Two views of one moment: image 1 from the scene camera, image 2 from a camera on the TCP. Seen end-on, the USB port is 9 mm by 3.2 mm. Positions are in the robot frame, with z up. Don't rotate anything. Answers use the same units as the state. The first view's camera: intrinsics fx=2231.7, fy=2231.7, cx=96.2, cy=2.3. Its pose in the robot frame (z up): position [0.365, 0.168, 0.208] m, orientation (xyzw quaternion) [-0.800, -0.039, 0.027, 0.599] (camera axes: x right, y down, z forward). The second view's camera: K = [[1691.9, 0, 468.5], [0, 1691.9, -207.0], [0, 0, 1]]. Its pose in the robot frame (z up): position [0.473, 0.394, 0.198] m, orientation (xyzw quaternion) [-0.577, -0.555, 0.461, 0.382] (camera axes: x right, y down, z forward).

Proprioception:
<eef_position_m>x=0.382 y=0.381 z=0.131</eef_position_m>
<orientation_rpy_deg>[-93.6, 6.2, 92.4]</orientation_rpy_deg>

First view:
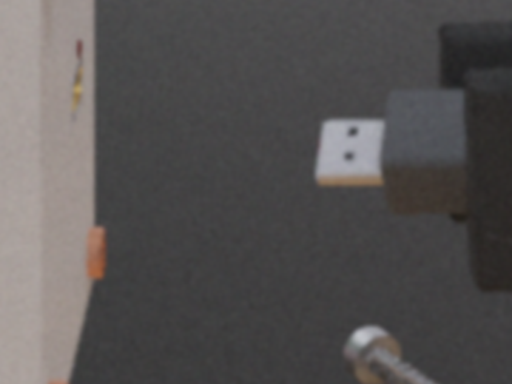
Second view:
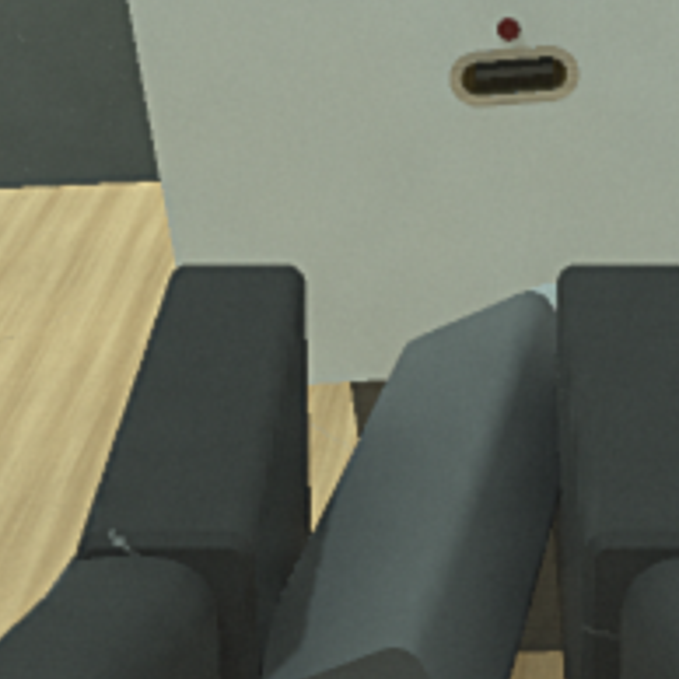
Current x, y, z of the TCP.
x=0.382 y=0.381 z=0.131
